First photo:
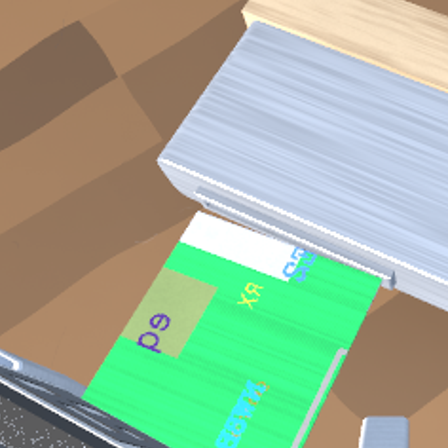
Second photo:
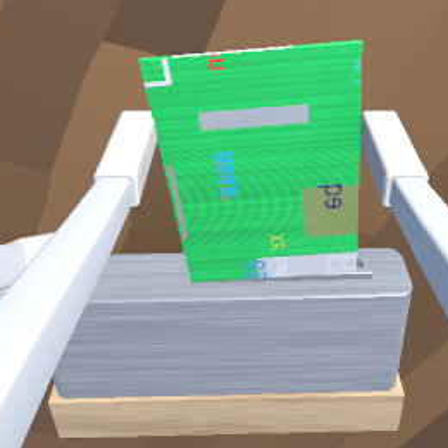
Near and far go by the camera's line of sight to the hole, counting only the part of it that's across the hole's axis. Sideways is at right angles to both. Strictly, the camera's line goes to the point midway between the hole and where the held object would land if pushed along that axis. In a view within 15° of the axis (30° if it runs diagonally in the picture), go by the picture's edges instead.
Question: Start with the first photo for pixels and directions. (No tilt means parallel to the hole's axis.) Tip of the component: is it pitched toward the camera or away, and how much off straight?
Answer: Away, 5.3°

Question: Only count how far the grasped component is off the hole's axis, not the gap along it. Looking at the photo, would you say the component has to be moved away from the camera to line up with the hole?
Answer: Yes

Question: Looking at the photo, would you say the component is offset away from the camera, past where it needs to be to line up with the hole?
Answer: No

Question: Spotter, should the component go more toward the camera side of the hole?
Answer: No

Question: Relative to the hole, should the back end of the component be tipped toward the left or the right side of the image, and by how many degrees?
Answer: Toward the left side, 1.8 degrees

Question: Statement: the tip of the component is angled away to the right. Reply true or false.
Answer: false

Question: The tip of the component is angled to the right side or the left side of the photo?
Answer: It is angled to the left side.
